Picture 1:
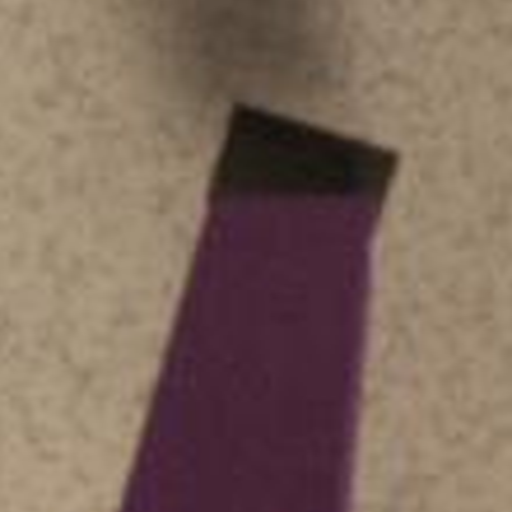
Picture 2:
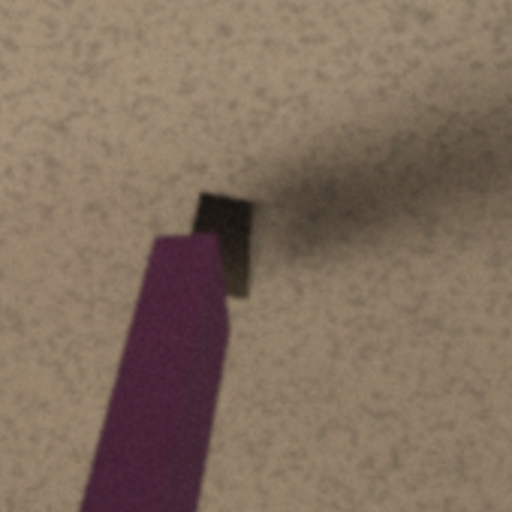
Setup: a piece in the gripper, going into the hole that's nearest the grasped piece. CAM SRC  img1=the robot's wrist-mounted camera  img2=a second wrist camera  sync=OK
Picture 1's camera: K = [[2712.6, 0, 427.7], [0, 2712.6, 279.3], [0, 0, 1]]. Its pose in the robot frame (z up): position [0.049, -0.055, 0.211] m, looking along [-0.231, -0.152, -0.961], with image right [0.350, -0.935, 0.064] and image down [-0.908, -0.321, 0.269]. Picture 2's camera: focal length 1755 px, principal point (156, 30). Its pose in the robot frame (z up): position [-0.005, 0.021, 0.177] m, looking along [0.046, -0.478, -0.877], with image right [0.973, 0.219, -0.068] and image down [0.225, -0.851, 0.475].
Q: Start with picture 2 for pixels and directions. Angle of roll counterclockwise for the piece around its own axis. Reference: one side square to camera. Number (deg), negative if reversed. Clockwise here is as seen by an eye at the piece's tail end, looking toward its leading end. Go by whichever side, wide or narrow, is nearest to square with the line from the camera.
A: 18
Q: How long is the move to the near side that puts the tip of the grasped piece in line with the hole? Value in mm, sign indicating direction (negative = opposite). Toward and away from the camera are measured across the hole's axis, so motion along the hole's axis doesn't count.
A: -0.4
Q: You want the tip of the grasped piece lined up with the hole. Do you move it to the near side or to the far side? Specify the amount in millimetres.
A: far side, 0.4 mm
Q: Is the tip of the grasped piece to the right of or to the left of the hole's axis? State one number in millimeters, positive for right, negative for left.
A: -2.6
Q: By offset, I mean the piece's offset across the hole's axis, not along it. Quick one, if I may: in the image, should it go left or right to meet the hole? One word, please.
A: right
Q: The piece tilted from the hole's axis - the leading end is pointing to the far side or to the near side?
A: far side
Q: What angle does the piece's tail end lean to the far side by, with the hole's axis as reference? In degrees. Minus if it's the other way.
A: -4
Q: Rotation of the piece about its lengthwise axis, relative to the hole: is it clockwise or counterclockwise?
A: counterclockwise
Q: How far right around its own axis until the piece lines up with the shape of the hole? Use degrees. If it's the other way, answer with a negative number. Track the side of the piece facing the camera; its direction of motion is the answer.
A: 19
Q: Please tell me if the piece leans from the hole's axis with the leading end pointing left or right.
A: right
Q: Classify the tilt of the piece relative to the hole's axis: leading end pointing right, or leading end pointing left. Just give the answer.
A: right
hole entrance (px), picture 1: (302, 176)
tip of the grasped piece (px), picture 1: (291, 240)
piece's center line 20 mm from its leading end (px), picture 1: (269, 357)
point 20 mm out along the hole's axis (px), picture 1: (309, 259)
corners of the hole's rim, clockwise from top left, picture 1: (235, 100), (402, 152), (369, 251), (203, 200)
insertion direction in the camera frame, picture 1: [-0.06, -0.27, 0.96]
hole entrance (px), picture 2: (224, 246)
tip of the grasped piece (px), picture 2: (193, 282)
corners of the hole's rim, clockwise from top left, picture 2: (200, 190), (273, 204), (248, 300), (177, 287)
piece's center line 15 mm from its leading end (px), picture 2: (170, 383)
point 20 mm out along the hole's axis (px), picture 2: (216, 389)
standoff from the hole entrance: 6.4 mm
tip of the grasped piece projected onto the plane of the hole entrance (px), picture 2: (196, 240)
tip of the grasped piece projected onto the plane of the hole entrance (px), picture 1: (290, 214)
